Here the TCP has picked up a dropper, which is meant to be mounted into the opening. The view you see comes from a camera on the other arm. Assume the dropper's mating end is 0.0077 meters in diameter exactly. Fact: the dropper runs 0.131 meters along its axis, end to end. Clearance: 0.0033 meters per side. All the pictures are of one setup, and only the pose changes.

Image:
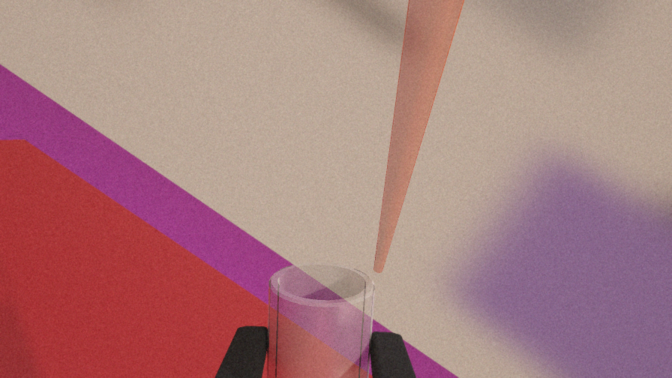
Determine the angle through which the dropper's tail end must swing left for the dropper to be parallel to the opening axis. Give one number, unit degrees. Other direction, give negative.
5

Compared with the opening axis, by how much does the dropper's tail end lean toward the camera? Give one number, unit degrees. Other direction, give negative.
18

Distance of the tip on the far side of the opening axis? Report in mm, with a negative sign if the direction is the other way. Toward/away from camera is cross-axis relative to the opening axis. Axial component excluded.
5.4

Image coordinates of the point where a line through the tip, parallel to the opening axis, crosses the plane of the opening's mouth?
(377, 272)

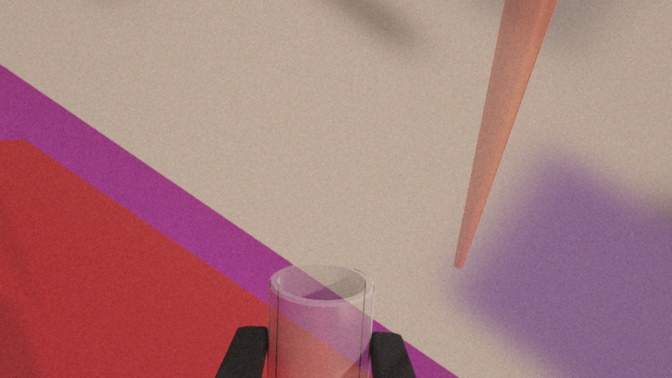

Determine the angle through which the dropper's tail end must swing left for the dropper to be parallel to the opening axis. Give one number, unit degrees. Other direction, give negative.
7

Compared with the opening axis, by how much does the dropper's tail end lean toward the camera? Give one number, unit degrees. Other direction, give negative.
10

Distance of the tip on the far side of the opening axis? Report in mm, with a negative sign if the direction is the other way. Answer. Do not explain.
7.2

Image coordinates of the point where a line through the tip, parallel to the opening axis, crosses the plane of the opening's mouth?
(456, 277)

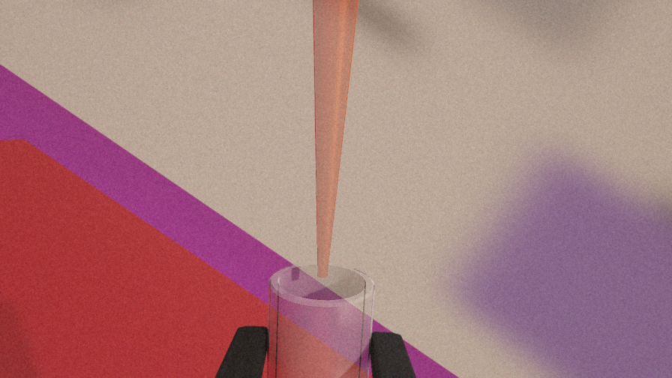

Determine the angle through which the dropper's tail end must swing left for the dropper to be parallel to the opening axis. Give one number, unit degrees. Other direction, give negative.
0

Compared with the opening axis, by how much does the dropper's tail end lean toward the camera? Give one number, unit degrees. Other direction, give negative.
0

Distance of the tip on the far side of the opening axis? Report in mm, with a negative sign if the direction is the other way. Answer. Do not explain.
0.0

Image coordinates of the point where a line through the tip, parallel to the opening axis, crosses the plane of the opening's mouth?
(322, 281)

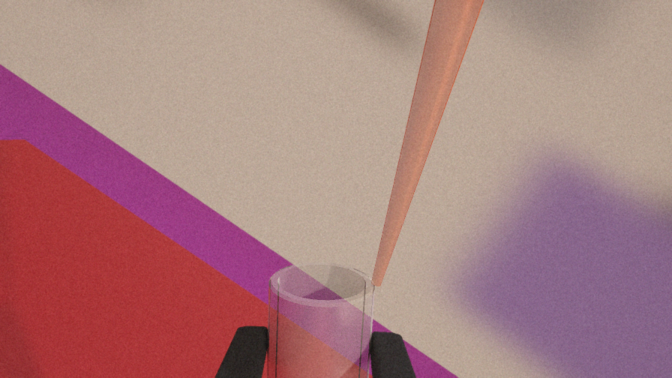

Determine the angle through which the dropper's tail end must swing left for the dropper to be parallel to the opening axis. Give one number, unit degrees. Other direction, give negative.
12

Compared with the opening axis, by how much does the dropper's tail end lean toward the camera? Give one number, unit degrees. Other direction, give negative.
-5

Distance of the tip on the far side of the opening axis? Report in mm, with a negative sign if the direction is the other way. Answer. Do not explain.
-0.7

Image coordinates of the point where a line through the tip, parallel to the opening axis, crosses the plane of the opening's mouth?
(375, 286)
